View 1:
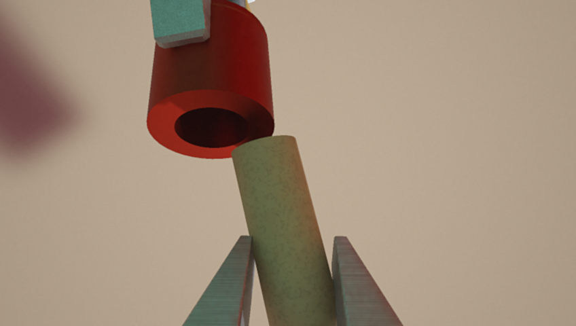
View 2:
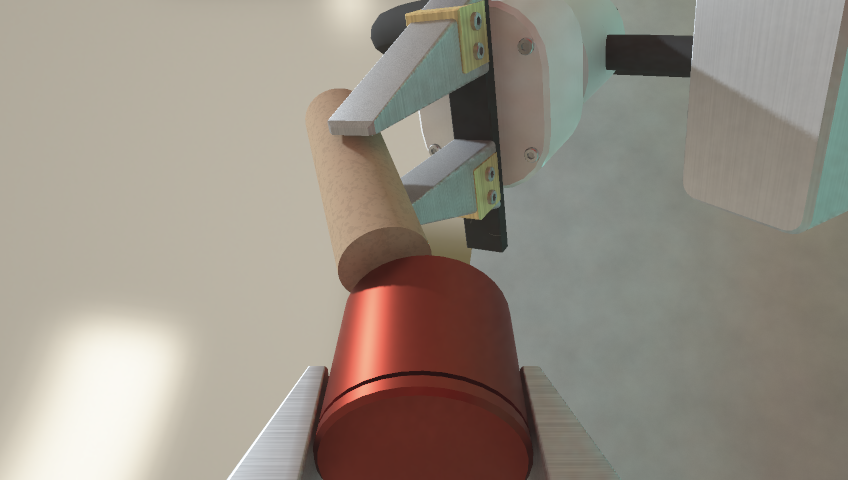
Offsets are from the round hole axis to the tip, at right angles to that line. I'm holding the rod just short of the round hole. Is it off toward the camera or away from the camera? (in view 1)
It's off away from the camera.
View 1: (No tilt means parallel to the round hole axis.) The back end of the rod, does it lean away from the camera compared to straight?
Yes
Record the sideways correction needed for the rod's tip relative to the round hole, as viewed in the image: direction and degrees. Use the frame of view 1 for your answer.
Right, 11°
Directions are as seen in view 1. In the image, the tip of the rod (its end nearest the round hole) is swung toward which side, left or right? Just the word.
left
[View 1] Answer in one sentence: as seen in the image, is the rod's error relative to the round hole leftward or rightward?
Its error is rightward.
